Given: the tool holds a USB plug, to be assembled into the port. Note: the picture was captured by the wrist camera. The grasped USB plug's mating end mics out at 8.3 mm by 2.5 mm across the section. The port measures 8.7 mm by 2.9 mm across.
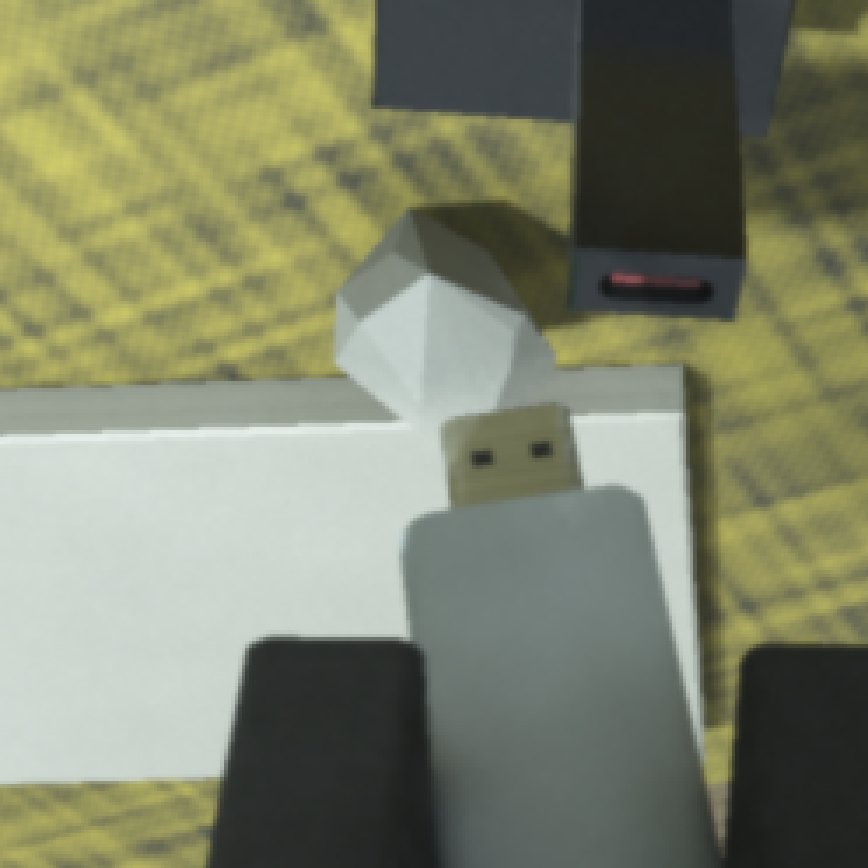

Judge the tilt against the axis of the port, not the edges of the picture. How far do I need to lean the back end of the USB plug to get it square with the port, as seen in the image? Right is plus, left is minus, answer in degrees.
-11°
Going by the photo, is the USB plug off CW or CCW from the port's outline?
It's off 5° CCW.
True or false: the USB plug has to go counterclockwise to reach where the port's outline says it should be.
False.
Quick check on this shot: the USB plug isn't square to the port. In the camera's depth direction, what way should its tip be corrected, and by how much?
Away from the camera, 6°
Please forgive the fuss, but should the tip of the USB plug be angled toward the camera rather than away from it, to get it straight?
No
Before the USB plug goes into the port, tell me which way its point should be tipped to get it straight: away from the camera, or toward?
Away
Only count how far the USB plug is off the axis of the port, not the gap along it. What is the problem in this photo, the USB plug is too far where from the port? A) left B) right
A
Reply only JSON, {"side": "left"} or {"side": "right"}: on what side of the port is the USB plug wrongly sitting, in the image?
{"side": "left"}
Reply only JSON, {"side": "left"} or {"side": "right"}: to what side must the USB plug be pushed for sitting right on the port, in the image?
{"side": "right"}
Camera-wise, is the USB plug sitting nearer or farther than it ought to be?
nearer
